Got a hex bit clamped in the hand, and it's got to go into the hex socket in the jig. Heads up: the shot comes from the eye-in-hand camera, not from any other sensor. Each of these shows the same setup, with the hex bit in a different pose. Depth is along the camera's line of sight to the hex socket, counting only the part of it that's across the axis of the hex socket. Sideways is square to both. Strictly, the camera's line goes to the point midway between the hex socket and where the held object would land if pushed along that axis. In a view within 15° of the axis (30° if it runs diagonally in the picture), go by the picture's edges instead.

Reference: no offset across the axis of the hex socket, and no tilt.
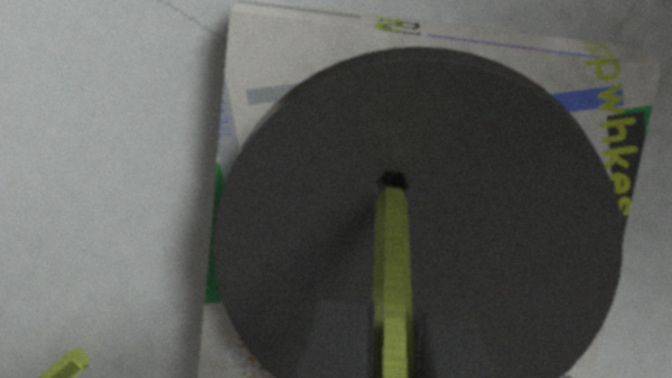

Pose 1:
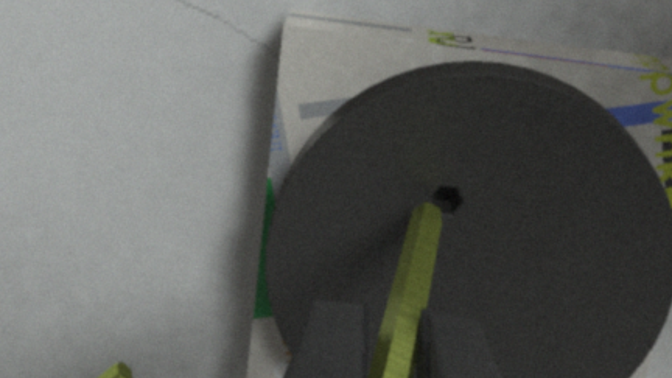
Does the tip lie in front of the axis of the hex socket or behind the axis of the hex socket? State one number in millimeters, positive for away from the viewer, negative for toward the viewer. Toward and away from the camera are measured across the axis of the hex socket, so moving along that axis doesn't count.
0.2
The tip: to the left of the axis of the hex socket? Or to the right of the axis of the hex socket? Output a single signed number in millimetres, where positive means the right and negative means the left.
-3.0
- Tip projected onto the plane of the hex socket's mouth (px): (426, 204)
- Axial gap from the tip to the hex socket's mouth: 4.0 mm

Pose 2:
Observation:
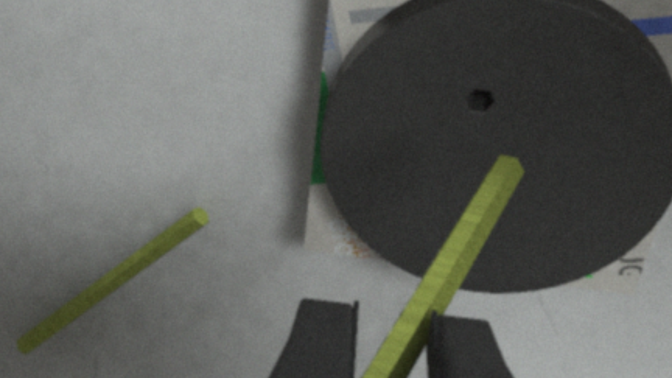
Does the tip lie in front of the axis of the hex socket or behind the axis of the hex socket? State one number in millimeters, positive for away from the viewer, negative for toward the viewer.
-6.2
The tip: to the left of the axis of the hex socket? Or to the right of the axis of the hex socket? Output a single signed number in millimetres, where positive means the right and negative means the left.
3.8
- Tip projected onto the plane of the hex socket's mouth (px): (501, 69)
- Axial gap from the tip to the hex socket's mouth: 27.4 mm

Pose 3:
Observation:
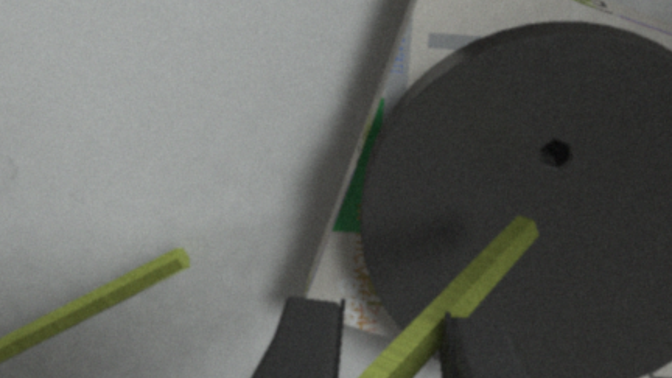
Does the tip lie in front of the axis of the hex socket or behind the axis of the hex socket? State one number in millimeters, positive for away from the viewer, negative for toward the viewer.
4.0
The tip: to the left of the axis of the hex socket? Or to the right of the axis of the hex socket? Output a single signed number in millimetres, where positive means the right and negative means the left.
-7.6
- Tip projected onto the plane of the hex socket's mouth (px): (514, 191)
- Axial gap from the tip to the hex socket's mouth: 12.5 mm

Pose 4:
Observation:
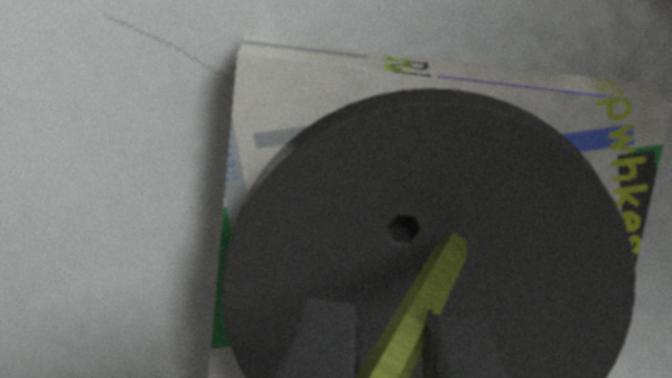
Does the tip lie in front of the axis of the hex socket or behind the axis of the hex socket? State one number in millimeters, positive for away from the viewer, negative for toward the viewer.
2.4
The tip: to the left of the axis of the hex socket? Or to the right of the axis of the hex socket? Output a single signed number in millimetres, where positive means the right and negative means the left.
6.8
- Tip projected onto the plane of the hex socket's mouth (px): (451, 237)
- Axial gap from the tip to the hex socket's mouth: 3.4 mm

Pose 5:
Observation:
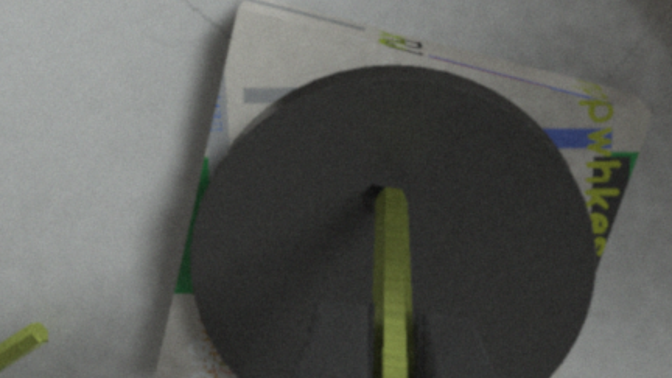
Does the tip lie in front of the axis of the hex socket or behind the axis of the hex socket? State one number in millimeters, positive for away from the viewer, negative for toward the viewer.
-2.6
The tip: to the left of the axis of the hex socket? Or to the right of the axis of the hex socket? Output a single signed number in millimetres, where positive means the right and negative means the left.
2.3
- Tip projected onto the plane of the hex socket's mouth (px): (391, 184)
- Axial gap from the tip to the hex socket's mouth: 5.9 mm

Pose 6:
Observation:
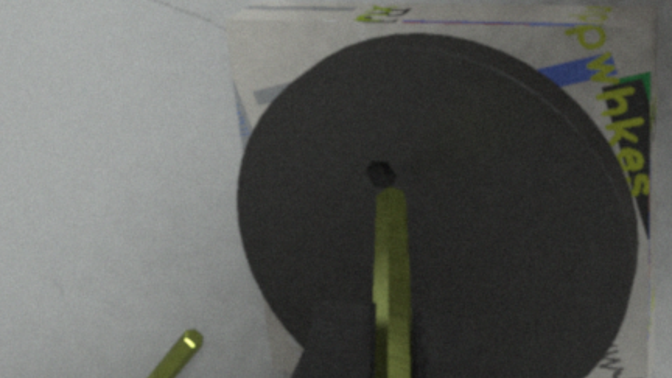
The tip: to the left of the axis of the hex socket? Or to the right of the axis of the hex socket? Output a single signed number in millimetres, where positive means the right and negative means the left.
3.6
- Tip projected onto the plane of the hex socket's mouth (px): (402, 185)
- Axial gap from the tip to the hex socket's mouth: 4.8 mm

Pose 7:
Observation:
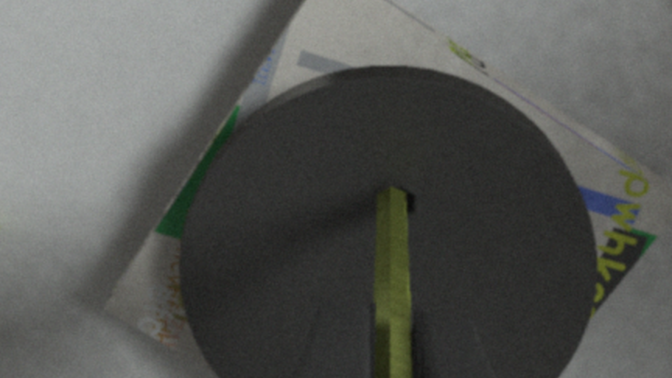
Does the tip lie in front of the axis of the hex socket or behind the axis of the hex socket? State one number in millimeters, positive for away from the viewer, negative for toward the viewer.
-1.3
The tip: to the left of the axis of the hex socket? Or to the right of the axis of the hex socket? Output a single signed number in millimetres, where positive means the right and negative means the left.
-1.0
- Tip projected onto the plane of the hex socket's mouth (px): (391, 195)
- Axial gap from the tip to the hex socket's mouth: 1.5 mm
